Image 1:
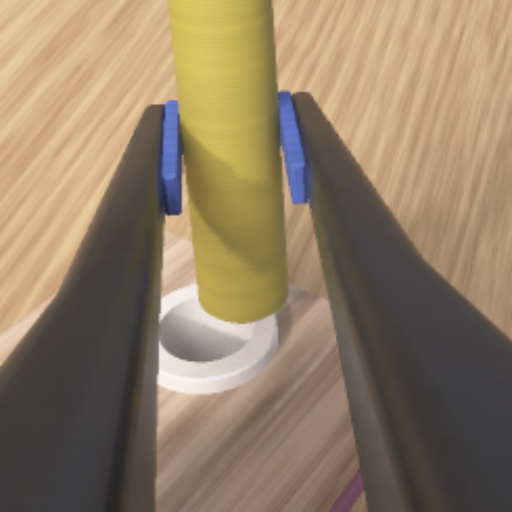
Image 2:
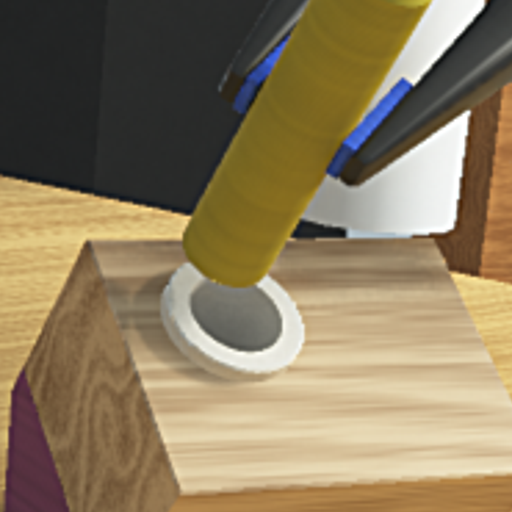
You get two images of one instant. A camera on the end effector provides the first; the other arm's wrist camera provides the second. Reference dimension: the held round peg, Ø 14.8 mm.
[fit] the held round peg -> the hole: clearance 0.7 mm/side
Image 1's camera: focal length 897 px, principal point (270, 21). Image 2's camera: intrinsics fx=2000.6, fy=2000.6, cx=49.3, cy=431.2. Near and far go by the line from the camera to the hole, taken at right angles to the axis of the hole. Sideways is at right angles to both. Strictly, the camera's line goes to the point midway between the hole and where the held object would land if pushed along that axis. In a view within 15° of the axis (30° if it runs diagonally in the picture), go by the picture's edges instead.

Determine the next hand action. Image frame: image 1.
Shift the held round peg 6.6 mm to the left and 1.8 mm away from the viewer. Then guide it straight in.
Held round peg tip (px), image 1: (244, 297)
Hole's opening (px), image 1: (206, 327)
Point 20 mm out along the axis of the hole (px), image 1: (196, 226)
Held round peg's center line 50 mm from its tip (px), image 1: (221, 10)
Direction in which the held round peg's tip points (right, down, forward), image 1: [0.05, 0.92, 0.38]
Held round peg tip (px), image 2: (222, 256)
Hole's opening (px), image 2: (236, 312)
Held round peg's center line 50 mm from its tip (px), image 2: (356, 24)
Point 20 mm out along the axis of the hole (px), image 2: (285, 230)
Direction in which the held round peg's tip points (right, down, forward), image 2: [-0.31, 0.58, 0.75]
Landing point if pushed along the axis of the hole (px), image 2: (207, 283)
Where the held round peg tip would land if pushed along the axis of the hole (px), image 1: (246, 329)

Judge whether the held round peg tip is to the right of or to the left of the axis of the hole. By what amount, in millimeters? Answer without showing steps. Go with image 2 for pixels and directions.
Left, 6.3 mm

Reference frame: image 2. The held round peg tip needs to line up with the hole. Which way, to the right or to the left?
Right
